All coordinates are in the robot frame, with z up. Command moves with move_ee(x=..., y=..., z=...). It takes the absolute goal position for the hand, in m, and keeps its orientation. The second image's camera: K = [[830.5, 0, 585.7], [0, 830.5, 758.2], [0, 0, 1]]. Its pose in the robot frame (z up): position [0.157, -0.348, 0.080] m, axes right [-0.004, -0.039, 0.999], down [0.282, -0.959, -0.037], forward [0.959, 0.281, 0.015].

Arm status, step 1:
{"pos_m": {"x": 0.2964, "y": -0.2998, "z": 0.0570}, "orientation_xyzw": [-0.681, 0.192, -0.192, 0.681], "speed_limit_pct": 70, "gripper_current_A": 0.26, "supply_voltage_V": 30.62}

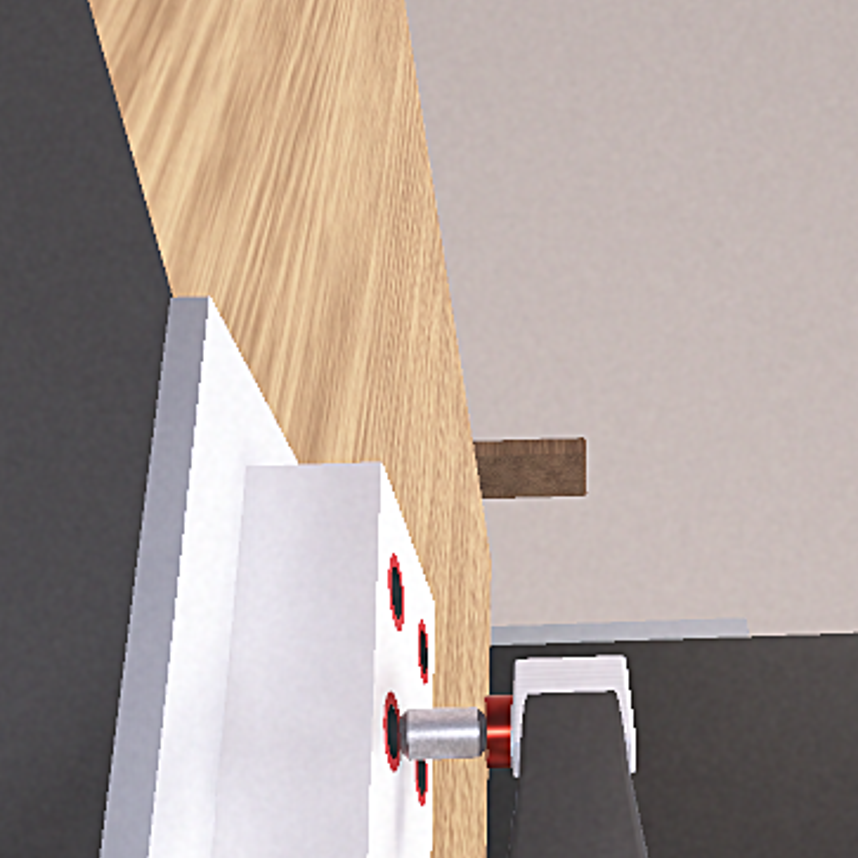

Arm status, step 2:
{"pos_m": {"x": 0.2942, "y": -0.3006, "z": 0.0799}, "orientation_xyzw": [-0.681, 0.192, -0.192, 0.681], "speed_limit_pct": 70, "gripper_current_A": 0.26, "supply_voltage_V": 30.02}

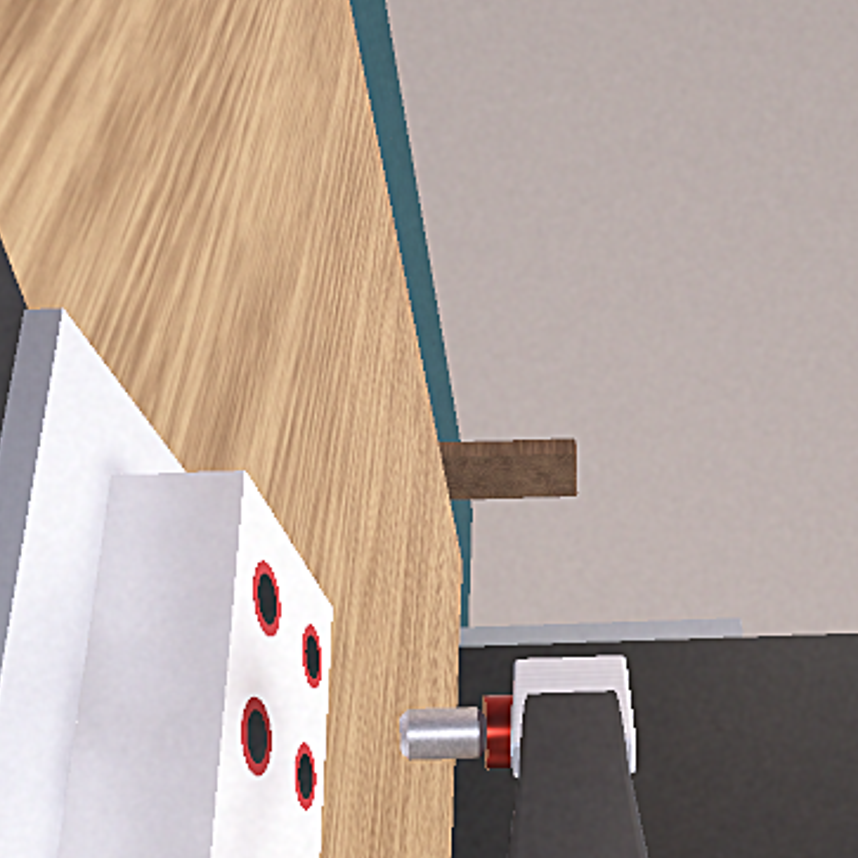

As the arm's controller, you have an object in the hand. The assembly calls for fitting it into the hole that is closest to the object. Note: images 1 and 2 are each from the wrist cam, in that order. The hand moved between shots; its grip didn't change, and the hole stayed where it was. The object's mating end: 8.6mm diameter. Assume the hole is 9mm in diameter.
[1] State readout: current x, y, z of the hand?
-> {"x": 0.2942, "y": -0.3006, "z": 0.0799}
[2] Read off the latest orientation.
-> [-0.681, 0.192, -0.192, 0.681]
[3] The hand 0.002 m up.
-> move_ee(x=0.2942, y=-0.3006, z=0.0819)
